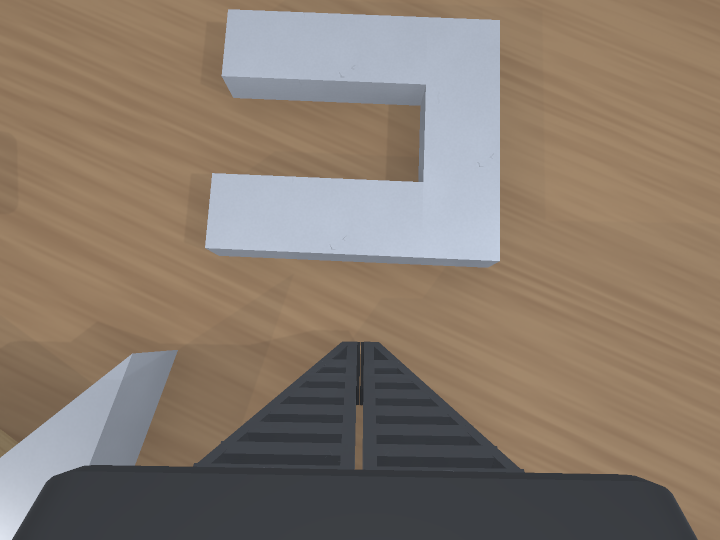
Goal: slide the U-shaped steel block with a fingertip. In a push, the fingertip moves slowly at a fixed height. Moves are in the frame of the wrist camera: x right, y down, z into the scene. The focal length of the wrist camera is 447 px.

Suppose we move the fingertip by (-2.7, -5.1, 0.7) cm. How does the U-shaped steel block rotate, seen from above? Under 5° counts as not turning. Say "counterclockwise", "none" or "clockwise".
clockwise

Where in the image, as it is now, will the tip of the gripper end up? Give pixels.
(279, 192)

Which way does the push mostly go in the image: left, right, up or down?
up

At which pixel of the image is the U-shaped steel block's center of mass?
(373, 139)

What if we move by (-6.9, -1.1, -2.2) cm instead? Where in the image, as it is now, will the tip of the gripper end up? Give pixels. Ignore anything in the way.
(102, 324)
